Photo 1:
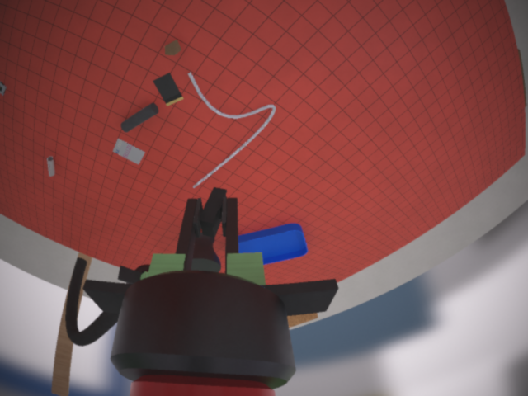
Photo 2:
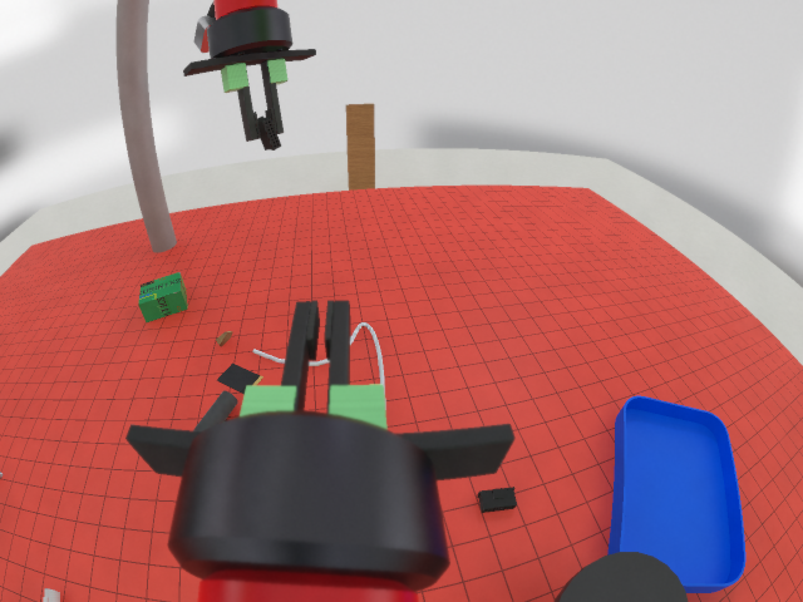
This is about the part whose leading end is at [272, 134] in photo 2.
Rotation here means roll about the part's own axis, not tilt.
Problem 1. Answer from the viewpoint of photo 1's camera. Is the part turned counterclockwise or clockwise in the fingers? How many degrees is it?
clockwise, 16 degrees
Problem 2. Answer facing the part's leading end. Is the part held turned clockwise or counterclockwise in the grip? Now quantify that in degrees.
counterclockwise, 16 degrees
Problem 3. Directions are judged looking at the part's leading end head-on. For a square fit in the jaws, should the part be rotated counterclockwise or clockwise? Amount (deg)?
clockwise, 16 degrees
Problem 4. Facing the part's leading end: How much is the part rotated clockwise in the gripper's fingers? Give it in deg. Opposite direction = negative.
-16
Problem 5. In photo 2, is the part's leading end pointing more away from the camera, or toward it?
toward
